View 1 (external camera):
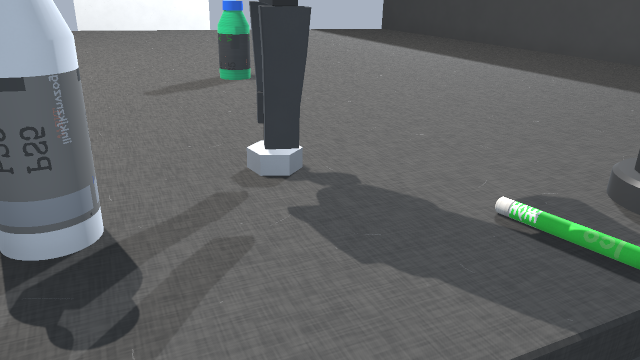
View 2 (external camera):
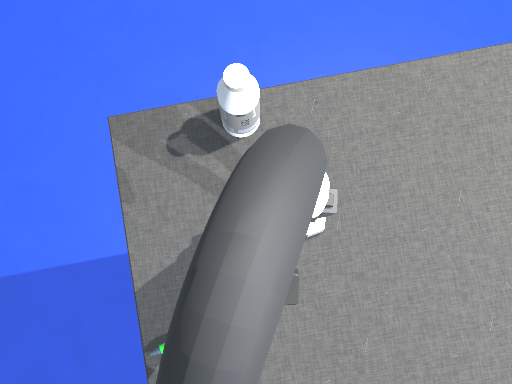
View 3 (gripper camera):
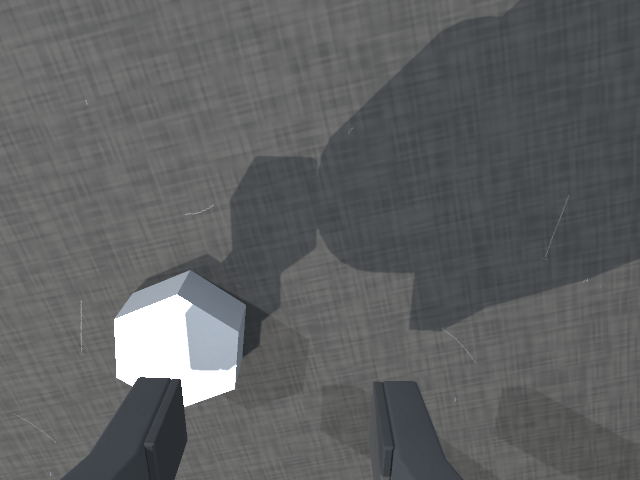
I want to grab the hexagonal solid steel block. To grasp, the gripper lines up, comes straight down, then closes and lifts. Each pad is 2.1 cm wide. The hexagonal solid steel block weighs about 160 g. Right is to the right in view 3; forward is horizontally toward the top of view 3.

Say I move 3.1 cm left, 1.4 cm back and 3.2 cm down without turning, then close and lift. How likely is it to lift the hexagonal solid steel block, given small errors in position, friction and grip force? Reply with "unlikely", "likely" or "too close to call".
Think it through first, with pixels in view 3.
Open fingertips: (123, 375) and (270, 377)
Their height above the table: 0.5 cm
Way in: clear.
The fingers overlap it by 1.1 cm from their tips.
Width at the pads: 3.7 cm
Once gripped, the pads press on it head-on.
Weight: about 160 g
Center of mass: (183, 340), 1.4 cm horizontally from the middle of where it's gripped
The pads can hold that.
Answer: likely
